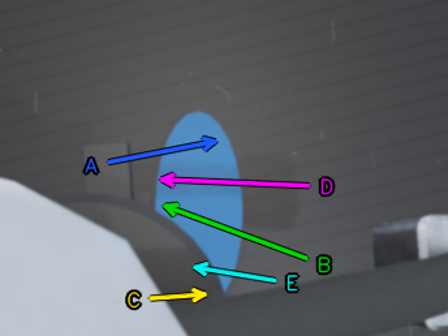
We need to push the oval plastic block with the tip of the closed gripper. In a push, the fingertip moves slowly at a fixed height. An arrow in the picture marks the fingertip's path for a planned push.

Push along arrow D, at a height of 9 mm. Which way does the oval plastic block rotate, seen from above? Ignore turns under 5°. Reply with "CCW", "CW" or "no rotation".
CCW
